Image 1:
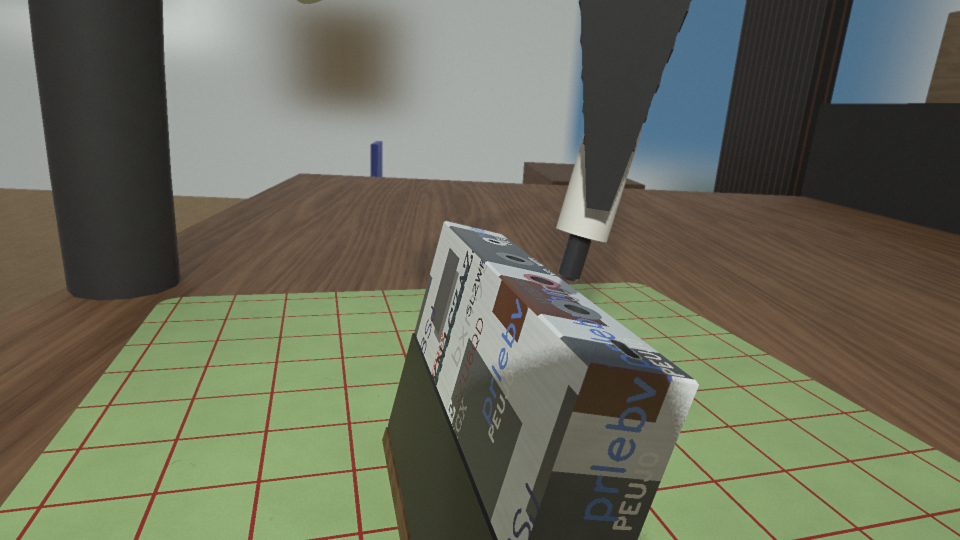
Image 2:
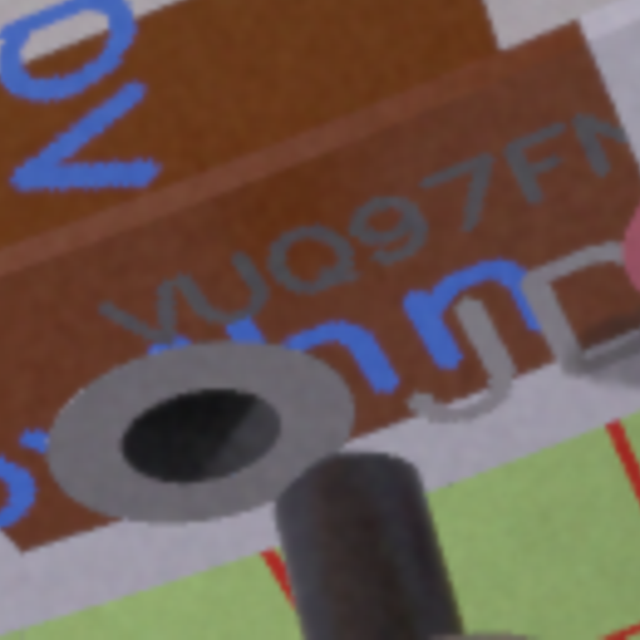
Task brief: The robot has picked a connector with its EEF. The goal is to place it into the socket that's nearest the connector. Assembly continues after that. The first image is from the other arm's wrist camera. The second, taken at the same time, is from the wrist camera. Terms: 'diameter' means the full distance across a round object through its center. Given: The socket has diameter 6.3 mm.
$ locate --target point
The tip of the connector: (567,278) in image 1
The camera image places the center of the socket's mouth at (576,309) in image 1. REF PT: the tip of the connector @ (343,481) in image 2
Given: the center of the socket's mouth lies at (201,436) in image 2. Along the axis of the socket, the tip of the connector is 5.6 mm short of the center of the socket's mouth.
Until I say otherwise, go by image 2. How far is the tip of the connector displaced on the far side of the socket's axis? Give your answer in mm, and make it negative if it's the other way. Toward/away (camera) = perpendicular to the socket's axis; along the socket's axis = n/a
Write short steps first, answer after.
Image 2: tip at (343,481), socket at (201,436)
Image 1: tip at (567,278), socket at (576,309)
Let g be the gap along the axis, d the offset away from image 2's camera, and s the offset to the right in image 2
s ≈ 4.9 mm
In image 2 it looks 2.6 mm out along the axis: 0.81 g + 0.58 d - 0.02 s = 2.6
In image 1 it looks -4.3 mm across the axis (right is positive): 0.96 d - 0.27 s = -4.3
Solving: g = 5.6 mm, d = -3.1 mm
Final answer: -3.1
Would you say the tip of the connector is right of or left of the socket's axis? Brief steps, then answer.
Tip at (343,481), socket at (201,436)
Gap along the axis ≈ 5.6 mm
Pushed straight in, it lands at (318,364)
Its miss has a component of 128.6 px right
Scale that way ≈ 26.22 px/mm
Offset = 128.6 / 26.22 = 4.9 mm
Final answer: right
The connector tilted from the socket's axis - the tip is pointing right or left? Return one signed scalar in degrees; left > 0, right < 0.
2
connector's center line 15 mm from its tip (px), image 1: (586,218)
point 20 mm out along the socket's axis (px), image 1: (604,227)
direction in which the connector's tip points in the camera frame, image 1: [-0.26, 0.95, 0.18]
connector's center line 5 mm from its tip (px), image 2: (372,591)
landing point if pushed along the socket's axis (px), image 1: (560,300)
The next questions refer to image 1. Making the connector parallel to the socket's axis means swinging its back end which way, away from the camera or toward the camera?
toward
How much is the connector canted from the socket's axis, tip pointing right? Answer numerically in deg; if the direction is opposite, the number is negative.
1
